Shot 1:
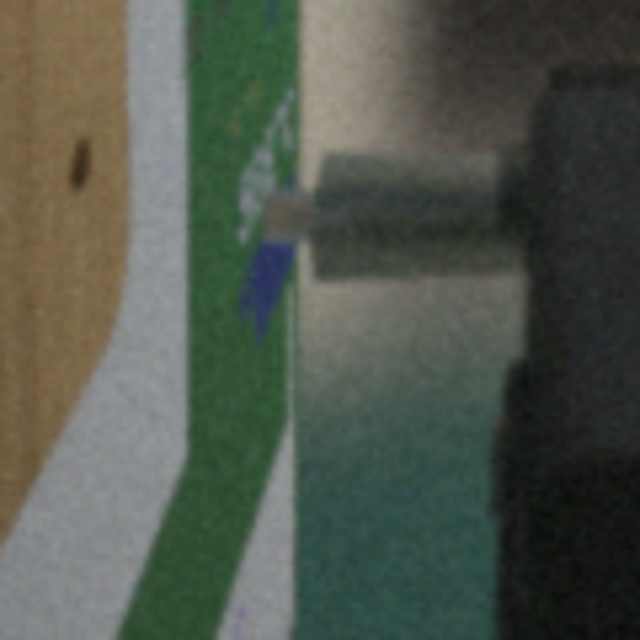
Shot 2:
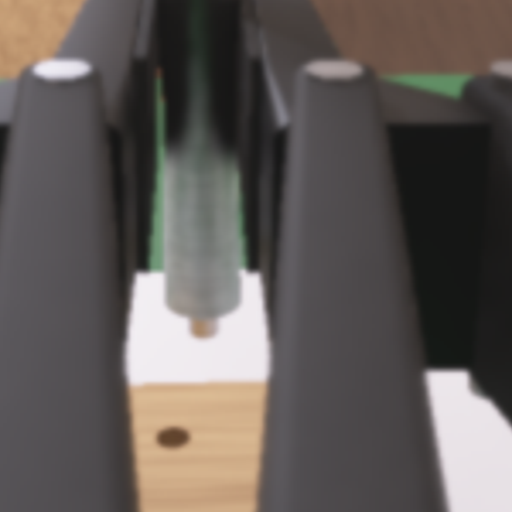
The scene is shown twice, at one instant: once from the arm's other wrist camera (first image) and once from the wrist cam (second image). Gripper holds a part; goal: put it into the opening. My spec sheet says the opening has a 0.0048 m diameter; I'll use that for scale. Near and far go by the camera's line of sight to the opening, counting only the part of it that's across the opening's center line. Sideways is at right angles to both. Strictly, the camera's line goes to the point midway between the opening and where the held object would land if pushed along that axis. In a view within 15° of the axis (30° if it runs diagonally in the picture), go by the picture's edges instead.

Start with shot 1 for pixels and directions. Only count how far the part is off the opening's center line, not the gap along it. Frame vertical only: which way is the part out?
Toward the bottom
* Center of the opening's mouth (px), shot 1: x=80, y=165
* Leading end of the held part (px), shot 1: x=268, y=215
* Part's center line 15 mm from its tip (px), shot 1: x=442, y=215
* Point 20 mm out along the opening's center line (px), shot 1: x=314, y=161
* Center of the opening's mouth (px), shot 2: x=172, y=437
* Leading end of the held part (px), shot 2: x=203, y=331
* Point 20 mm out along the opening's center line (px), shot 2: x=166, y=304
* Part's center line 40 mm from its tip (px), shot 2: x=197, y=33
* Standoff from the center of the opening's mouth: 16 mm
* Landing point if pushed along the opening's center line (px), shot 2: x=207, y=437
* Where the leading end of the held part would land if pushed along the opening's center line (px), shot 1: x=80, y=219
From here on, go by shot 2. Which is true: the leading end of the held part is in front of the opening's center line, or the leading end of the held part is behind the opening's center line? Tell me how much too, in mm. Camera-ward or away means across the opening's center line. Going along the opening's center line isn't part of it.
0 mm
